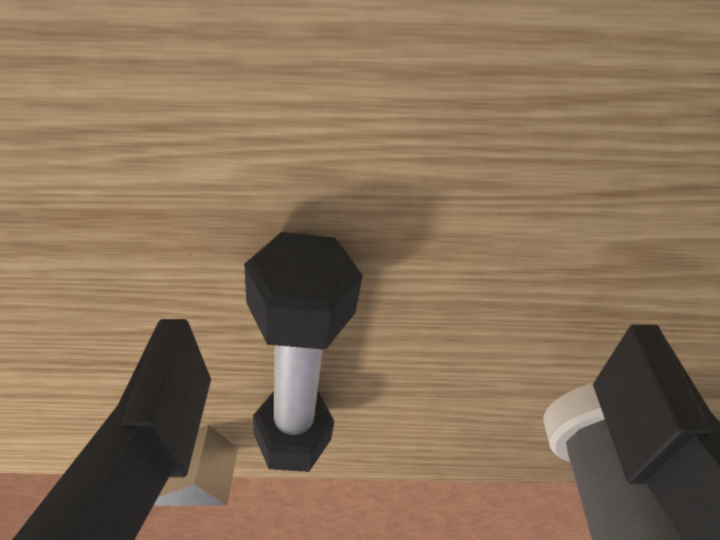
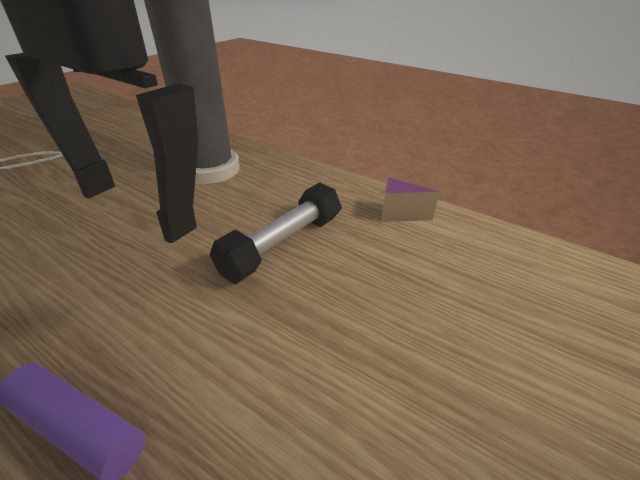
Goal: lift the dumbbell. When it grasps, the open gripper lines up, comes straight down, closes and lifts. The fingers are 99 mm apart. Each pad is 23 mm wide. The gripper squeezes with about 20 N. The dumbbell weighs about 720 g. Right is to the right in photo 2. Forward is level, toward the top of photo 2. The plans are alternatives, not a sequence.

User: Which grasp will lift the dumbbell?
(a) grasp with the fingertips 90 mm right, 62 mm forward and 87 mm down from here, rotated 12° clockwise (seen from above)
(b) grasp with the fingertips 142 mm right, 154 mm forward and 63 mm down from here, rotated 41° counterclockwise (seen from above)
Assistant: (a)

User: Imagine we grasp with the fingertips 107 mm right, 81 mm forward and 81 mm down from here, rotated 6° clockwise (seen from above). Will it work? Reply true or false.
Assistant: true

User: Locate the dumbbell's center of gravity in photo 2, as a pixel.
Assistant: (281, 228)

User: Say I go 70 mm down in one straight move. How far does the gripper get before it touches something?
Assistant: All the way

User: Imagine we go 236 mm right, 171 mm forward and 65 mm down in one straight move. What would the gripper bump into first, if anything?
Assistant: The triangular steel block

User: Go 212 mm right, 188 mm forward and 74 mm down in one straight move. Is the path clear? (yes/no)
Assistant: no

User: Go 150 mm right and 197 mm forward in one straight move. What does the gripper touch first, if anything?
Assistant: Nothing
